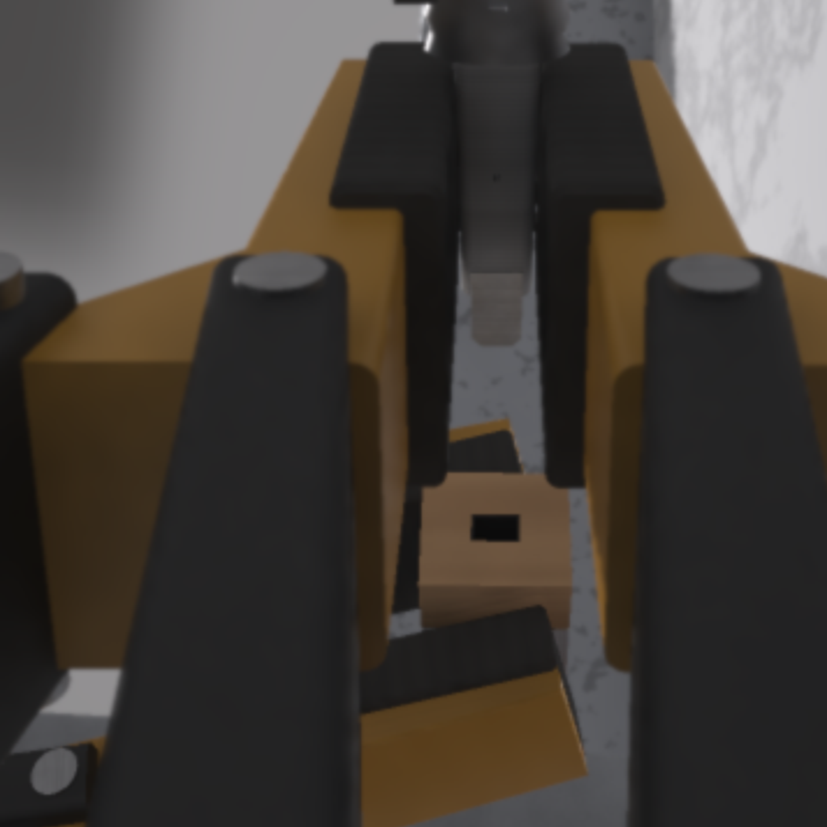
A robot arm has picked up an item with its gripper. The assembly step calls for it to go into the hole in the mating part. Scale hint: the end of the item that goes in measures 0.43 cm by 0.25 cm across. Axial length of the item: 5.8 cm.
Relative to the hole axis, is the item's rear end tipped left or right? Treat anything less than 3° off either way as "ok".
ok
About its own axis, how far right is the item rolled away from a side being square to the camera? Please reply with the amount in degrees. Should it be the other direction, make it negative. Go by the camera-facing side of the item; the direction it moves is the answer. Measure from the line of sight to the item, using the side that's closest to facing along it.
0
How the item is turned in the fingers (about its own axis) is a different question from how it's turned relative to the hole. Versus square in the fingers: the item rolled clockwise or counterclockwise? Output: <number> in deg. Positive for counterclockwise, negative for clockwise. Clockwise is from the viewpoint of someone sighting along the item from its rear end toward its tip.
0
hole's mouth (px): (495, 527)
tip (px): (496, 339)
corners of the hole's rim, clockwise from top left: (473, 515), (517, 516), (518, 539), (473, 539)
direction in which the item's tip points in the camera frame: [0.00, 0.71, 0.70]
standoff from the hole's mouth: 29.0 mm
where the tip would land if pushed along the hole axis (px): (495, 527)
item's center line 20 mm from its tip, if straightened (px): (497, 174)
